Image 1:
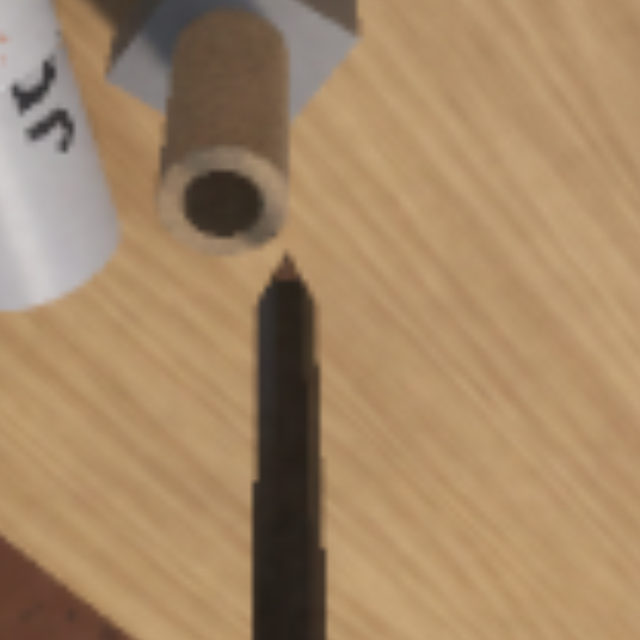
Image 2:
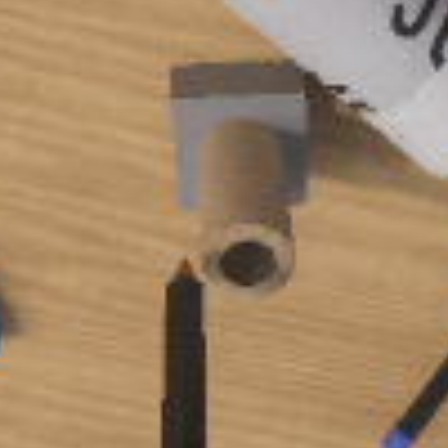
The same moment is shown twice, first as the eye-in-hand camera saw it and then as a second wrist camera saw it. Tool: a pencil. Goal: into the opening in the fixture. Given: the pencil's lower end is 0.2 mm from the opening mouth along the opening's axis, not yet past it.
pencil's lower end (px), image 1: [286, 255]
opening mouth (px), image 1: [222, 204]
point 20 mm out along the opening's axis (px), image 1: [217, 298]
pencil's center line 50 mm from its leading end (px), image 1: [288, 526]
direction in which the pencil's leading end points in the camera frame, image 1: [-0.02, -0.54, 0.84]
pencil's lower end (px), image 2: [185, 258]
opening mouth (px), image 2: [248, 263]
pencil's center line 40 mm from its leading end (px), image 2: [184, 411]
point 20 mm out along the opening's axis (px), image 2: [253, 334]
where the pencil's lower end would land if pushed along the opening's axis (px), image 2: [185, 258]
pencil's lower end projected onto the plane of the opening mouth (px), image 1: [286, 254]
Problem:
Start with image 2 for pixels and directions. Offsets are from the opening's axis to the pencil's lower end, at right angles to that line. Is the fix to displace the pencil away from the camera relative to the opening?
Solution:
Yes
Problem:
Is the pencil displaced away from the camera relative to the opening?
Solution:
No
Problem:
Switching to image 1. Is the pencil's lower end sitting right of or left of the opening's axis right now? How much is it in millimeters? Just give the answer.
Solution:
right, 8.7 mm
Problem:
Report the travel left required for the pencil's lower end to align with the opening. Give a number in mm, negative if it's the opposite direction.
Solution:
+8.7
